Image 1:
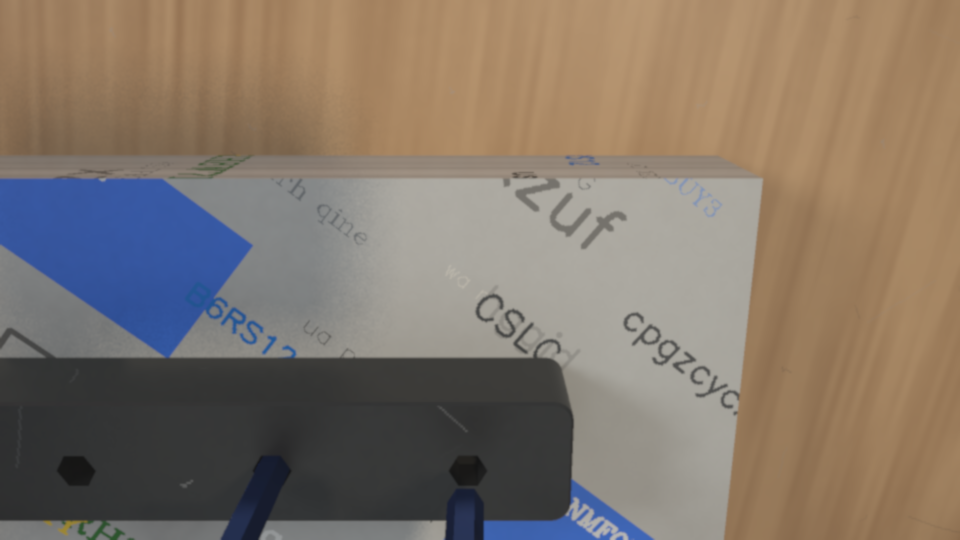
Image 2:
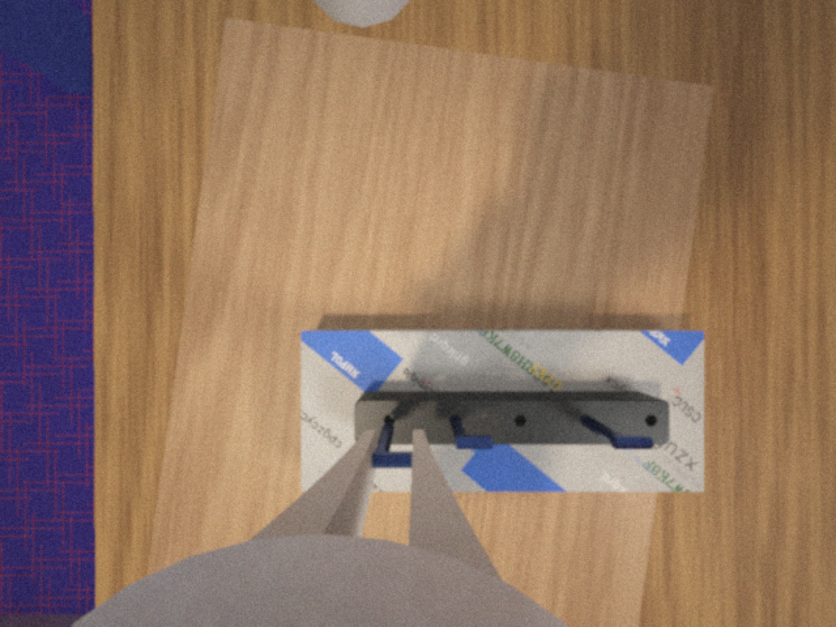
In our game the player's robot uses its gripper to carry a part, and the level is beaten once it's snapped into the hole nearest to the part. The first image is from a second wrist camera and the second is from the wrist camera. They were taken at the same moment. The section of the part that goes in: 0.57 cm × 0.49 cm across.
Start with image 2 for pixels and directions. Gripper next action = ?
It's lined up and straight, so guide it straight in.
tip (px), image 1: x=465, y=501
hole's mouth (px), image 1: x=467, y=470
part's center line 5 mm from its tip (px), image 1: x=464, y=520
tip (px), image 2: x=388, y=427
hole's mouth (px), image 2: x=389, y=420
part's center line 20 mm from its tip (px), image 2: x=384, y=444
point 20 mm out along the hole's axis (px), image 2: x=385, y=435
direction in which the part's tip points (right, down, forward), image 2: [0.00, 0.00, 1.00]
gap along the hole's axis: 9.1 mm
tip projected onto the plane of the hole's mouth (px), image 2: x=390, y=420
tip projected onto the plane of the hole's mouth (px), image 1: x=466, y=469

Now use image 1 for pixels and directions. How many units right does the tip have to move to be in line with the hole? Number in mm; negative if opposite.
0.3
